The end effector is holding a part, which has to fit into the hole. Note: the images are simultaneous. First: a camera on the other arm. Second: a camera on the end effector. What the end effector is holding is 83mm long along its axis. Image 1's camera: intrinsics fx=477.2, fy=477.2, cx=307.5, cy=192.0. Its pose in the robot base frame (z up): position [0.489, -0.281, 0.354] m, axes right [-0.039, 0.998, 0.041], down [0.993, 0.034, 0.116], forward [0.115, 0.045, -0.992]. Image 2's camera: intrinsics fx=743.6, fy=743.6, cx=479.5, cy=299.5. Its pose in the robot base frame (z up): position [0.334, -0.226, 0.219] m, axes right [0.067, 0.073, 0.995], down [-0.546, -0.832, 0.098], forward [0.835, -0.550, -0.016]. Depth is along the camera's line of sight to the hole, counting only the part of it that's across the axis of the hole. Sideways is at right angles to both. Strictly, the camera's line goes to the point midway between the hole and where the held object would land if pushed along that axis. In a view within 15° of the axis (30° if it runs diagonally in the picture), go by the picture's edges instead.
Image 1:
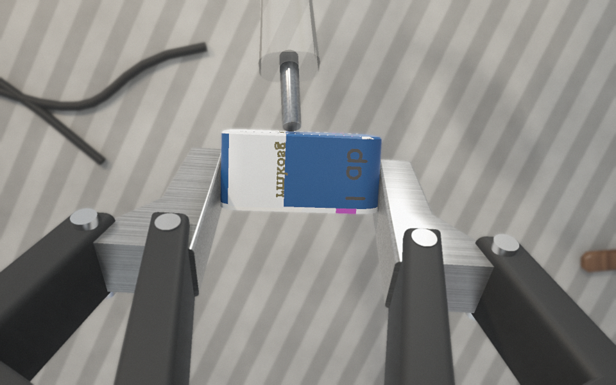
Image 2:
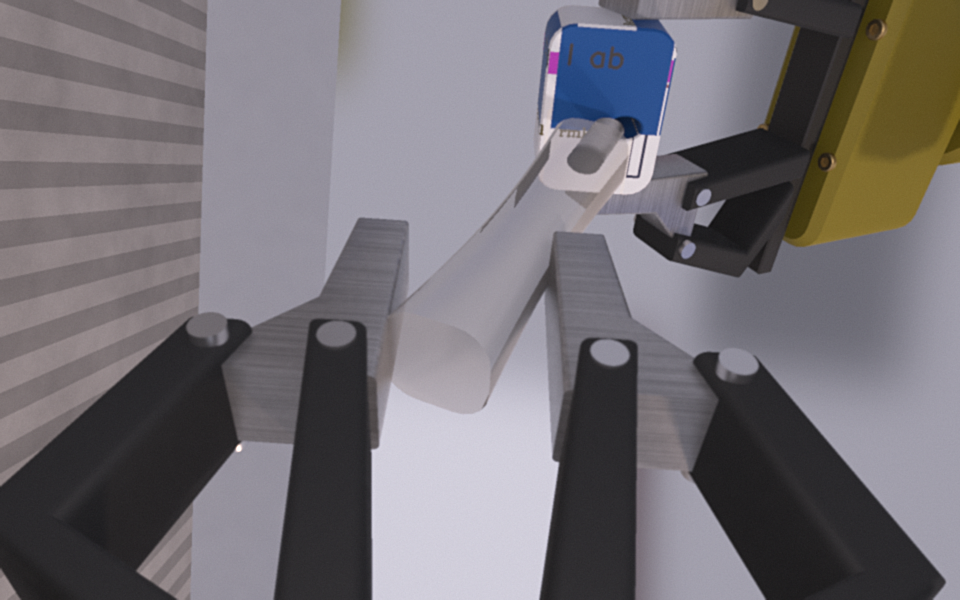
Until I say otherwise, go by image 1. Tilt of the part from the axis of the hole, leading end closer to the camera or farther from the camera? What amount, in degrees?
closer, 22°
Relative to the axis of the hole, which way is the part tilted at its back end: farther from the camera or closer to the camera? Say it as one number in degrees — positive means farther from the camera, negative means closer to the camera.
22
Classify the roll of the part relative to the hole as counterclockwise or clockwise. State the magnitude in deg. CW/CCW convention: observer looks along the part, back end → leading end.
0°
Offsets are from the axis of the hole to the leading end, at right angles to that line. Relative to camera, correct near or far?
Near
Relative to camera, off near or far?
Far
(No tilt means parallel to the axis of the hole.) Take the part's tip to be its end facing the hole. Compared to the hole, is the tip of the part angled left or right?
Right.
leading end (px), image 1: [291, 126]
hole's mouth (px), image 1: [290, 132]
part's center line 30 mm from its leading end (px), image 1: [286, 14]
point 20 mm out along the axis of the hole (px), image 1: [293, 42]
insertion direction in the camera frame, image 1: [-0.04, 0.99, 0.15]
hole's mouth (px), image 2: [625, 128]
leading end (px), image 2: [609, 128]
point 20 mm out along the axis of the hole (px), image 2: [638, 165]
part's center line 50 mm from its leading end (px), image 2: [524, 242]
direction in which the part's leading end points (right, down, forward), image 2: [0.40, -0.54, 0.74]
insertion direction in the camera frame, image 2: [0.03, -0.55, 0.84]
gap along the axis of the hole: 1.3 mm
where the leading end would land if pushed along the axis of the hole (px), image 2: [608, 125]
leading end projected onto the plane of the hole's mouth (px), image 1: [291, 132]
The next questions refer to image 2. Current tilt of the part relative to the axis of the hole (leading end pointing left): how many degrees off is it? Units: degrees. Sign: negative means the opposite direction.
-21
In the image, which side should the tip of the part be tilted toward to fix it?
Left
